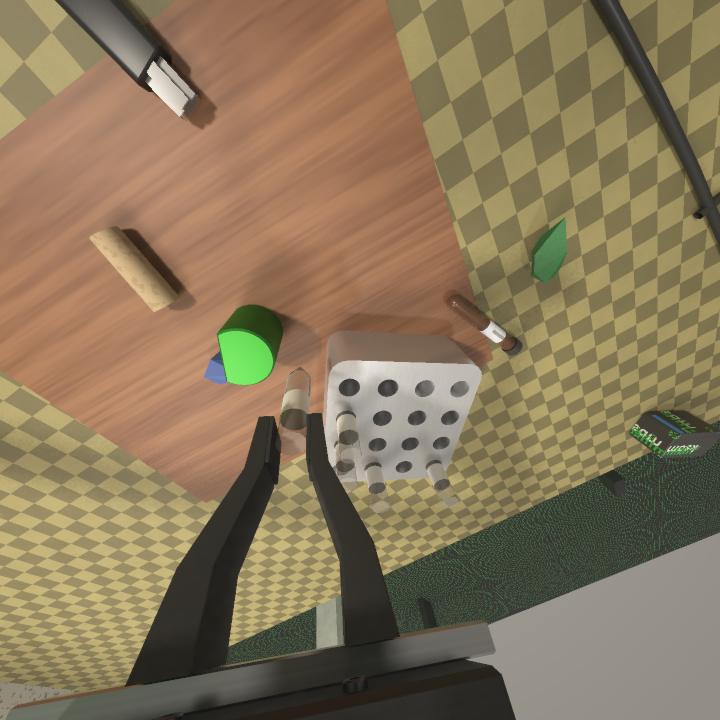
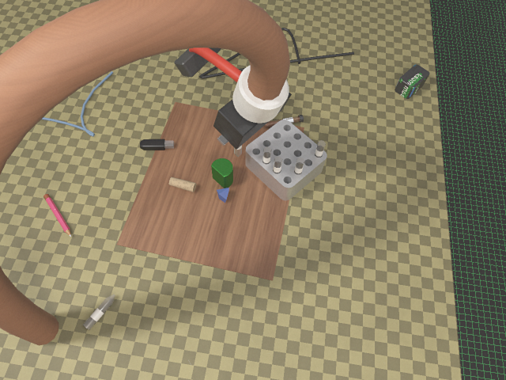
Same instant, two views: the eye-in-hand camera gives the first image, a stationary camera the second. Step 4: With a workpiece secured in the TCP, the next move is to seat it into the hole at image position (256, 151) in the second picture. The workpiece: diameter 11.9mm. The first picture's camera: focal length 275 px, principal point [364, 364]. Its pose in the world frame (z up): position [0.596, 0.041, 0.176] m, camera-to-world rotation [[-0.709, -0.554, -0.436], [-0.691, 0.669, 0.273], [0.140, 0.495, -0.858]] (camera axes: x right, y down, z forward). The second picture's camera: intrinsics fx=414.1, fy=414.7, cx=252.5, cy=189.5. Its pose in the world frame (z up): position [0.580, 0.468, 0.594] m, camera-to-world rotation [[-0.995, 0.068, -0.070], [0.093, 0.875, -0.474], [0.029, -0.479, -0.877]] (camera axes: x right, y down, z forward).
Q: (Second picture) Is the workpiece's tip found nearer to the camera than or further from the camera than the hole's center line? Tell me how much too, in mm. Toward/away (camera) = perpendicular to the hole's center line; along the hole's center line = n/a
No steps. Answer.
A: 10.7 mm nearer
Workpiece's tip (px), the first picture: [300, 369]
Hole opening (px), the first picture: [349, 387]
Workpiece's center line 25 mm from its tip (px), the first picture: [297, 396]
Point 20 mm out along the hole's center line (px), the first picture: [353, 409]
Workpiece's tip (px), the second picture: [237, 156]
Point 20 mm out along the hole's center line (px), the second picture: [256, 144]
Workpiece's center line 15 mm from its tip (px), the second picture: [237, 150]
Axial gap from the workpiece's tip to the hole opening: 1.2 mm
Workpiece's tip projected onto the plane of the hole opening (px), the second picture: [237, 156]
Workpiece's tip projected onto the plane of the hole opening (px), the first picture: [300, 368]
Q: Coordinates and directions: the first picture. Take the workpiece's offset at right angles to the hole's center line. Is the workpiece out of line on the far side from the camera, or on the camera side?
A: On the camera side, 14.6 mm.
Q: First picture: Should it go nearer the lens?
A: No
